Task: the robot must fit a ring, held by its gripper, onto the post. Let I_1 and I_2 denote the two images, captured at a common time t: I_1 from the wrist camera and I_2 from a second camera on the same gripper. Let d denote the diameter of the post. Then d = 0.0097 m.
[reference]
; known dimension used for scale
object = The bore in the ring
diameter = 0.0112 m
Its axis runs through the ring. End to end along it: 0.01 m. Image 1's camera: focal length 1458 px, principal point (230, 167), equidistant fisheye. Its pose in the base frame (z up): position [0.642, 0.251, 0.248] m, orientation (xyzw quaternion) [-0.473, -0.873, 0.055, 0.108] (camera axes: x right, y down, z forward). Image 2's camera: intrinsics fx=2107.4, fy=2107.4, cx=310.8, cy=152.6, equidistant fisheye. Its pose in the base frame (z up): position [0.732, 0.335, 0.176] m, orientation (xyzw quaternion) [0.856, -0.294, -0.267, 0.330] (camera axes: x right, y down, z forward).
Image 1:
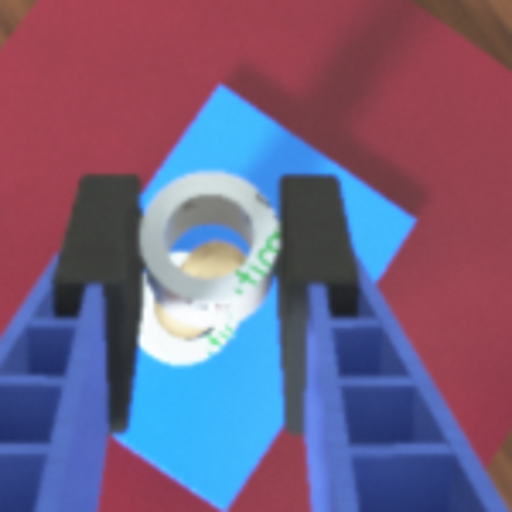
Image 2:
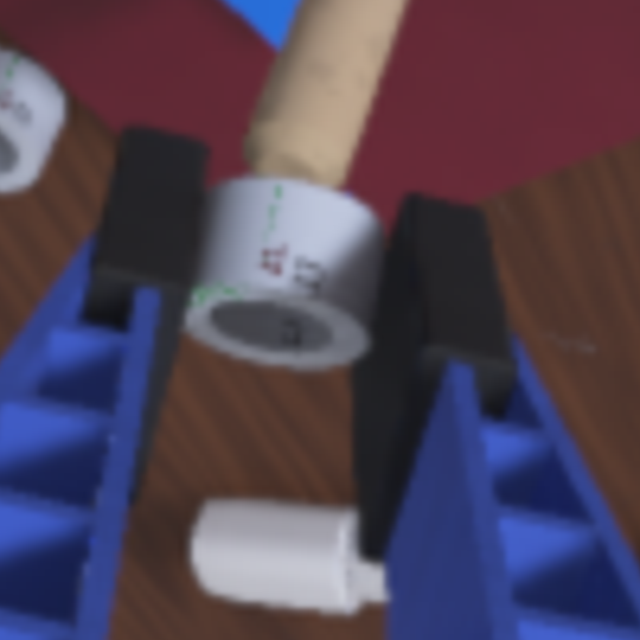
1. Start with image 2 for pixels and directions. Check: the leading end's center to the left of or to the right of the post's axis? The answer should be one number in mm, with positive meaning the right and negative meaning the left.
1.7
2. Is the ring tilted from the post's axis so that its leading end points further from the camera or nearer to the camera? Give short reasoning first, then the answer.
If it were straight, the ring would be seen about 52° from end-on
It's seen about 65° from end-on
Its rear end leans 65 - 52 = 13° further from the camera, so its leading end points nearer to the camera
=> Nearer
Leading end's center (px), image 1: (210, 264)
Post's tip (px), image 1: (219, 274)
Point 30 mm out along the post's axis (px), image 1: (253, 240)
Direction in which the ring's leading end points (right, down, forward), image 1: [0.00, 0.41, 0.91]
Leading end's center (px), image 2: (291, 221)
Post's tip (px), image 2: (288, 175)
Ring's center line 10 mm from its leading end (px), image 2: (270, 324)
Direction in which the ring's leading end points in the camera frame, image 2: [0.17, -0.87, 0.46]
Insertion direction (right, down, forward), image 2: [0.26, -0.72, 0.64]
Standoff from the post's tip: 4.2 mm
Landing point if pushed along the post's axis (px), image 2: (303, 187)
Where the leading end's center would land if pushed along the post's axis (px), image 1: (206, 268)
